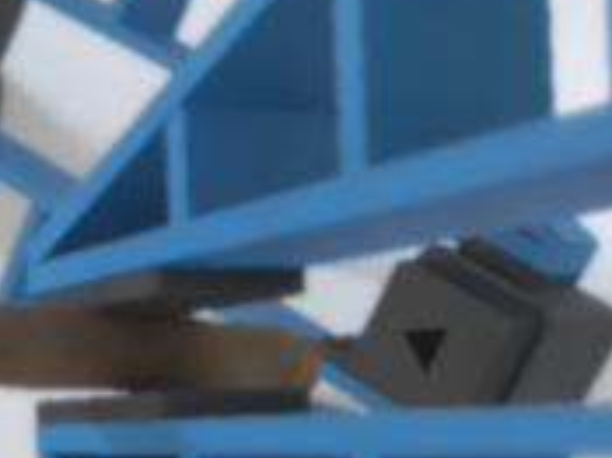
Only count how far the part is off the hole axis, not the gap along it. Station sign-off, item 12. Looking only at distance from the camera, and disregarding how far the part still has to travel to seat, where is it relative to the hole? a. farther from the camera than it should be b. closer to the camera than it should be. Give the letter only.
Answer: b

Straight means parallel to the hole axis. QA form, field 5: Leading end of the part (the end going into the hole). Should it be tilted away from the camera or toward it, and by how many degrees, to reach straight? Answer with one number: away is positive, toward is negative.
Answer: 8°

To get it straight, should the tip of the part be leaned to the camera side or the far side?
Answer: Lean it 8° to the far side.

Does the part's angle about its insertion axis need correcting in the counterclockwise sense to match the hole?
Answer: No.

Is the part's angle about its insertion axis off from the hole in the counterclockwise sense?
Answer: Yes.

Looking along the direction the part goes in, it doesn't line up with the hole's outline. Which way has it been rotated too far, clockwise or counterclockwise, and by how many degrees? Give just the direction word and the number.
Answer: counterclockwise 23

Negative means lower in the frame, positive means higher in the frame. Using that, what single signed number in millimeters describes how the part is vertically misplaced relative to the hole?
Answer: -1 mm

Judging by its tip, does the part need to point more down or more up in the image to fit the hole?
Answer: up

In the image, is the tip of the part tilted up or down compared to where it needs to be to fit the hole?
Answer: down
